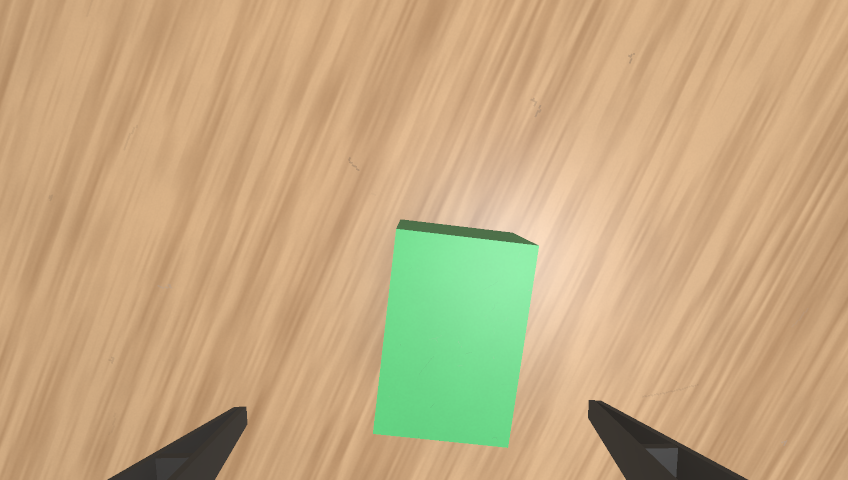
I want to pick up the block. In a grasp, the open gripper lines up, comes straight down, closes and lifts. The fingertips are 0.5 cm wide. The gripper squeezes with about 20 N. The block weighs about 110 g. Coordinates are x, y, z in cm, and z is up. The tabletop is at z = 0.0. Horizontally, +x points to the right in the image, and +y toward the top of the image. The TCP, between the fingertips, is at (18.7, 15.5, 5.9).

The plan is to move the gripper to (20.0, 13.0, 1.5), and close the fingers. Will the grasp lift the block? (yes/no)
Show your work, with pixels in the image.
Open fingertips: (326, 418) and (575, 414)
Their height above the table: 1.5 cm
Way in: clear.
The fingers overlap it by 2.4 cm from their tips.
They meet a corner or a slope.
That's too steep for friction to hold.
Answer: no
